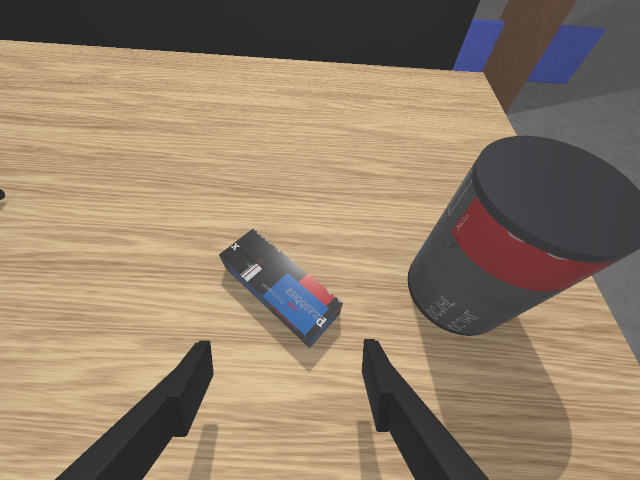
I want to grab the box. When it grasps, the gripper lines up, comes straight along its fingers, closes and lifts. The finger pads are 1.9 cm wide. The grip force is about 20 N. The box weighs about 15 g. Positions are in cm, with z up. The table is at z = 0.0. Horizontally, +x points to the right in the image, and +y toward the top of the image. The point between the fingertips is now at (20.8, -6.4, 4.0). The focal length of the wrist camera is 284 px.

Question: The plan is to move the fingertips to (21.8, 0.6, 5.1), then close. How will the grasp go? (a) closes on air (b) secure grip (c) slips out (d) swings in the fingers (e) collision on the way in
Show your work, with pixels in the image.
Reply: Open fingertips: (247, 235) and (371, 236)
Their height above the table: 5.1 cm
Way in: clear.
Between the pads: nothing. They close 3.0 cm to the side of it.
Answer: a

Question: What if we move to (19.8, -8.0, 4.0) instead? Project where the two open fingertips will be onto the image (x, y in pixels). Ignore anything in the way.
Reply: (184, 392) and (344, 389)

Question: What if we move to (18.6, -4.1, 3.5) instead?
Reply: (184, 318) and (320, 317)

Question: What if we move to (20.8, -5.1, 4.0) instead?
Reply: (217, 331) and (360, 330)

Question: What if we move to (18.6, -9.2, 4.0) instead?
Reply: (151, 421) and (321, 417)
